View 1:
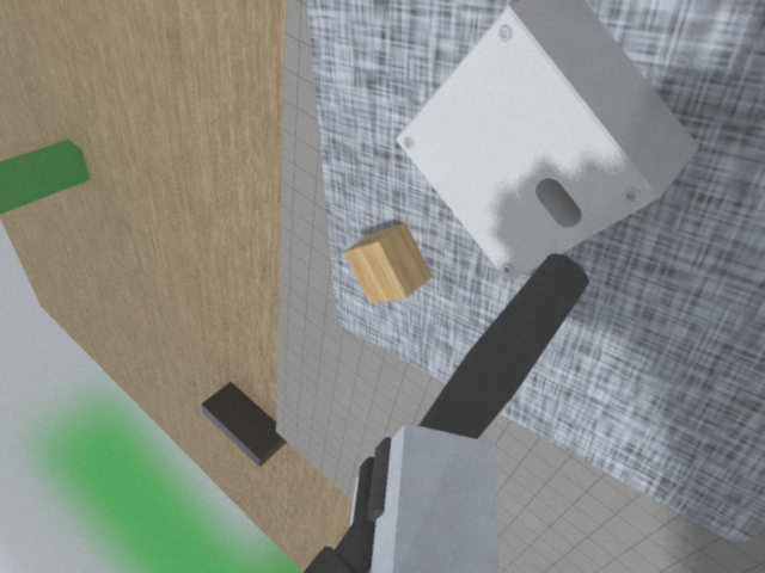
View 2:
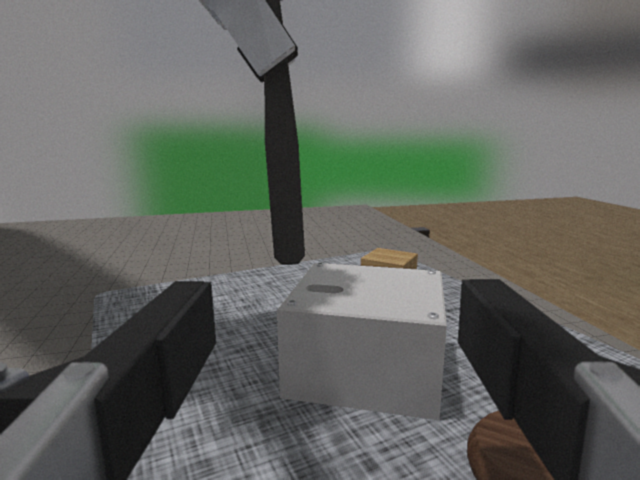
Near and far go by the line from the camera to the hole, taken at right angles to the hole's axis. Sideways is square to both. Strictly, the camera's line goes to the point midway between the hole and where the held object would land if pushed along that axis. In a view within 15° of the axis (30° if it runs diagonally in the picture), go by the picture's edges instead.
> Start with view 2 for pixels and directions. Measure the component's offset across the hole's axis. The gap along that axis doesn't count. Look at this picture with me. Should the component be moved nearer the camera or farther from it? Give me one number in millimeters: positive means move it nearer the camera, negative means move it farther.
+8 mm
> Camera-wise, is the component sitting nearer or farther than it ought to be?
farther
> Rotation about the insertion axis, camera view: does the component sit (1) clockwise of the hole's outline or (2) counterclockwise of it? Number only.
2
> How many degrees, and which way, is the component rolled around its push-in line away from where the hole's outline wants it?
15.4° counterclockwise.
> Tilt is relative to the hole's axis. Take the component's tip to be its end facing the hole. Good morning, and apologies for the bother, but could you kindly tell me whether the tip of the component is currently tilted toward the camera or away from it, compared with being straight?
Away
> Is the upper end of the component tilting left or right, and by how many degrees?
Left, 2.2 degrees
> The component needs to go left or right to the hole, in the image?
Right
